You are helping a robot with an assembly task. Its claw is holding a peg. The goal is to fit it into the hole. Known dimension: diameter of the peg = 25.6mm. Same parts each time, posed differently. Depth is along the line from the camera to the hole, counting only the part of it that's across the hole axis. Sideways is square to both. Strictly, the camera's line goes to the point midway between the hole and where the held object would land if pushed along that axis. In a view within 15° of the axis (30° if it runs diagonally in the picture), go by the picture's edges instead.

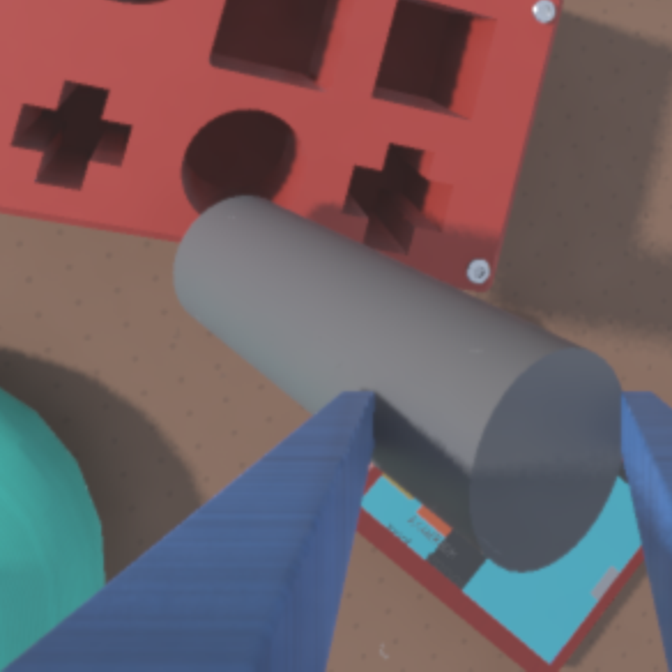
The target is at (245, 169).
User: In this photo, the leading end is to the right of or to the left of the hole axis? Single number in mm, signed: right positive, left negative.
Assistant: -2.3
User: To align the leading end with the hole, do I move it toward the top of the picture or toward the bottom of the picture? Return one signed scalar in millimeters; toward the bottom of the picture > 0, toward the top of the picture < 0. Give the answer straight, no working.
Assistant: -15.2

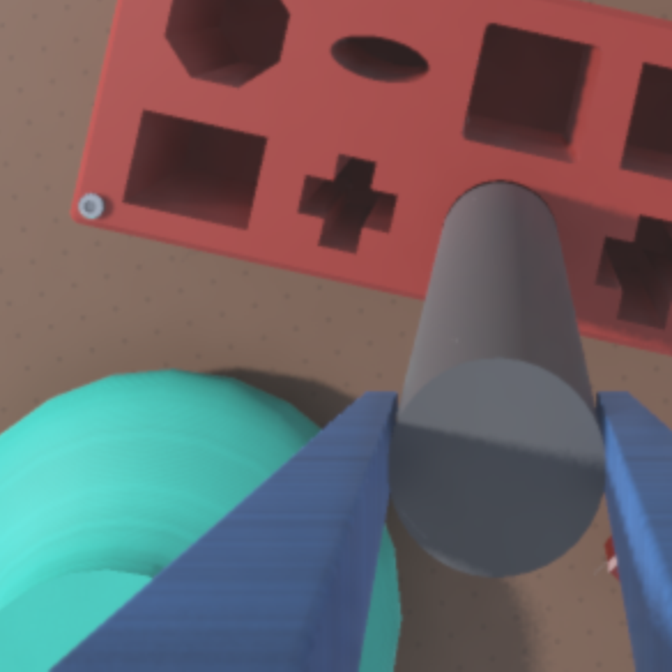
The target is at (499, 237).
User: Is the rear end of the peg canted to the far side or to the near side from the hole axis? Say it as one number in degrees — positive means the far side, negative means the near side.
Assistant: 0
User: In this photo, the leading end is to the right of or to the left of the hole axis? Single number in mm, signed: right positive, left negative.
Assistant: 0.0
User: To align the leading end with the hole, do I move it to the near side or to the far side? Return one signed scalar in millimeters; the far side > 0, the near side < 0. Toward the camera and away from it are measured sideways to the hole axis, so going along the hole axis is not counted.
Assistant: 0.0

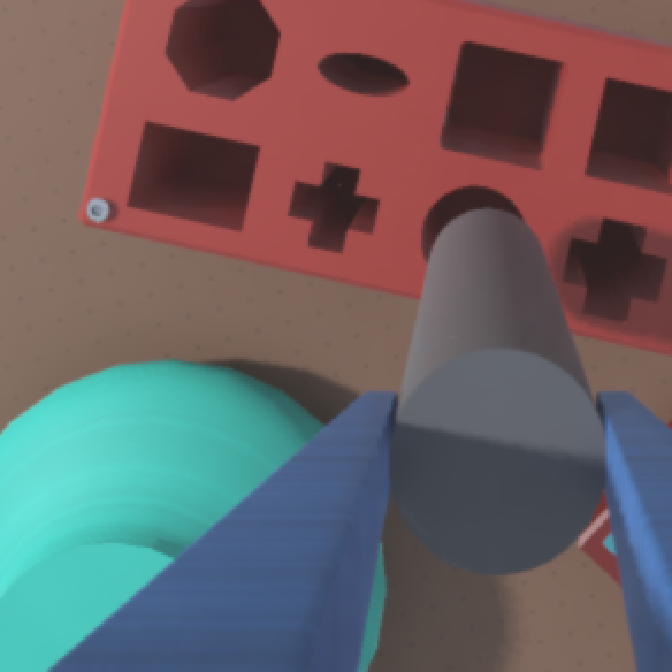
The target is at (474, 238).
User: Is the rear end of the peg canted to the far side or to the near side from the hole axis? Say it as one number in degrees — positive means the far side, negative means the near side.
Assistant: -5
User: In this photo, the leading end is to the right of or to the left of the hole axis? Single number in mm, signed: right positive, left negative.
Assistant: 3.4
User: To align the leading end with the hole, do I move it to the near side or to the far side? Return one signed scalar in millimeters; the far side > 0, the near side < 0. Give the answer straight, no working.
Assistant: -0.3

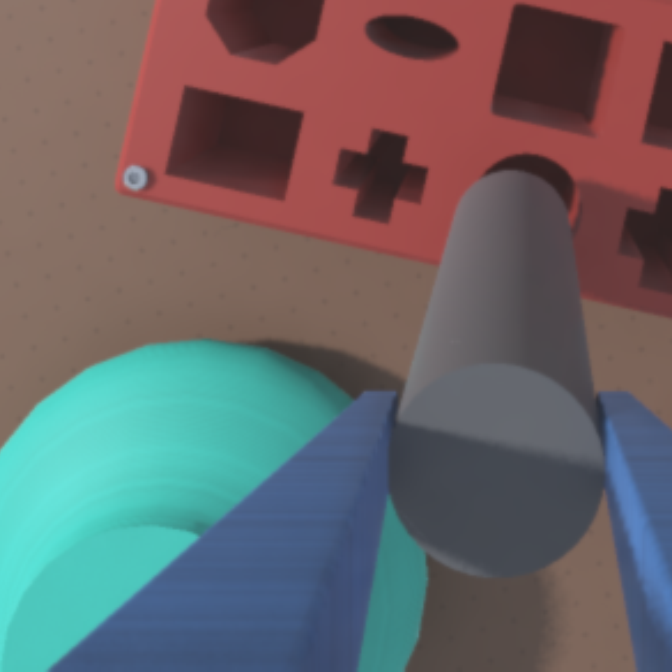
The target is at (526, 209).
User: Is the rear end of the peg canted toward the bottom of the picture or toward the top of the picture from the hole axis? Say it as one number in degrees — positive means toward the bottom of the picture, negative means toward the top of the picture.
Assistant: 2
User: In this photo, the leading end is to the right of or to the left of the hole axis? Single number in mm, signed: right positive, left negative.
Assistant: -3.6
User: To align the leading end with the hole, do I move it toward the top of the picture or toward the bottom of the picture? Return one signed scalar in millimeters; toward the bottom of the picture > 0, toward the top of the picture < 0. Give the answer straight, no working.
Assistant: -1.3

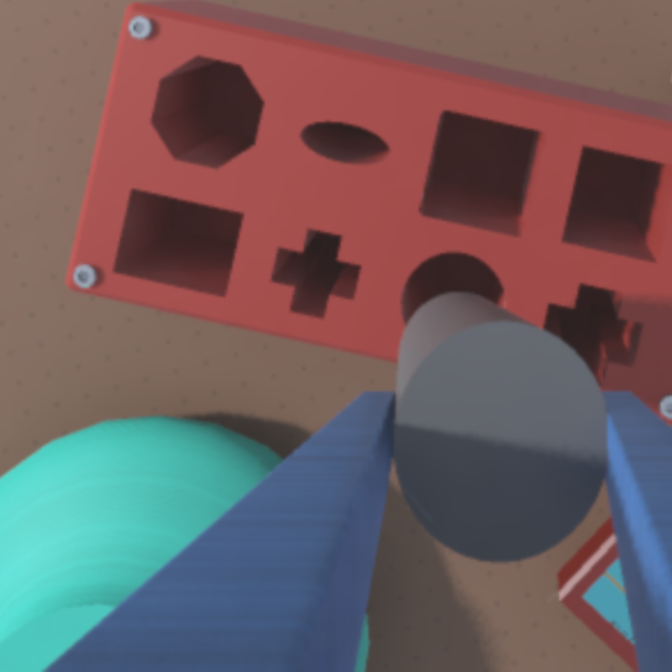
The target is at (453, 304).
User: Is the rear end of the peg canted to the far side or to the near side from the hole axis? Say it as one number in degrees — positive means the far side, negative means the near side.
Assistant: -18
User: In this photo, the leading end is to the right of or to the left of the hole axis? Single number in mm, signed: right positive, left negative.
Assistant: 2.6
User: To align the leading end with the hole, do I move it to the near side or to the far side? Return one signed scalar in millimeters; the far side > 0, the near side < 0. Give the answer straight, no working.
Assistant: -0.4

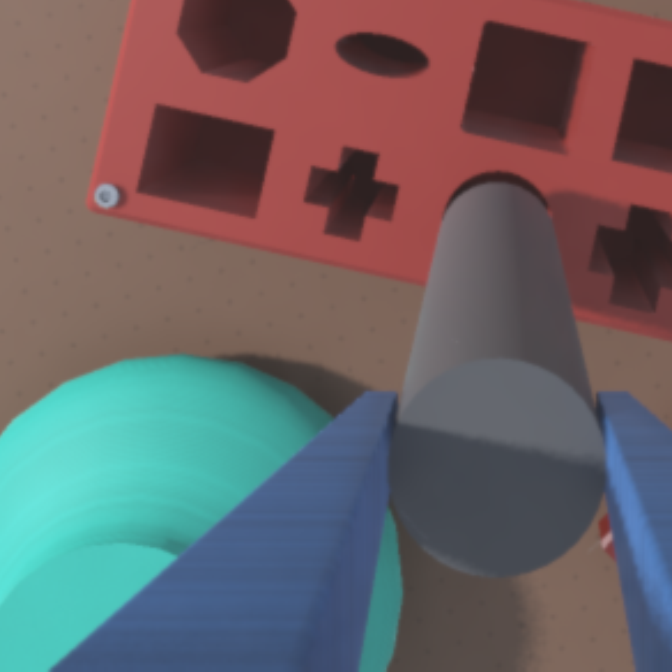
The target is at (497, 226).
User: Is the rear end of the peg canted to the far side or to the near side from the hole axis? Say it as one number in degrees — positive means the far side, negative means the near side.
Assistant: 0
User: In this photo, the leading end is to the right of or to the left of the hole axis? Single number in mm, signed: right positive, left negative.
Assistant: 0.0
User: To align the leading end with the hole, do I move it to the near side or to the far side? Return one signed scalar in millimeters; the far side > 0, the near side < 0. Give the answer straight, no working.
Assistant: 0.0

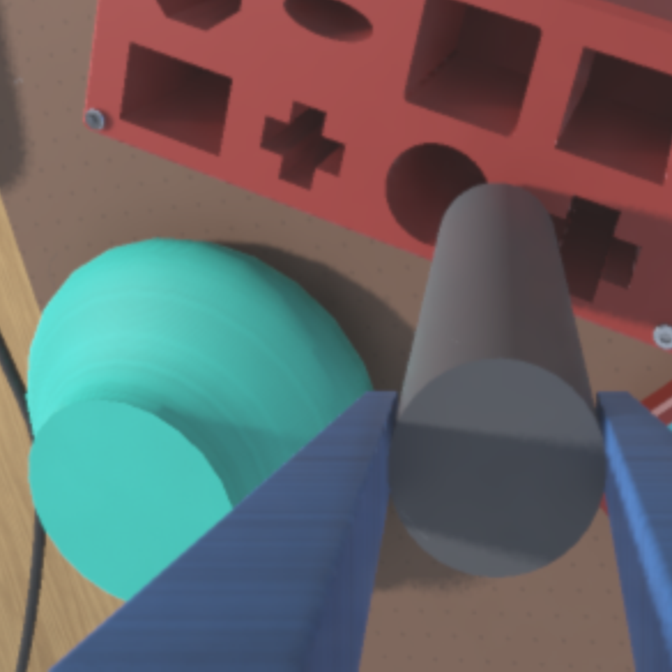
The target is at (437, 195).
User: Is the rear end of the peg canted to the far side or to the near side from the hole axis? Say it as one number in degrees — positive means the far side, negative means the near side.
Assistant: -19
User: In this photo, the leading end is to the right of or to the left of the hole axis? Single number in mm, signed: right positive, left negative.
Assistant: 16.4
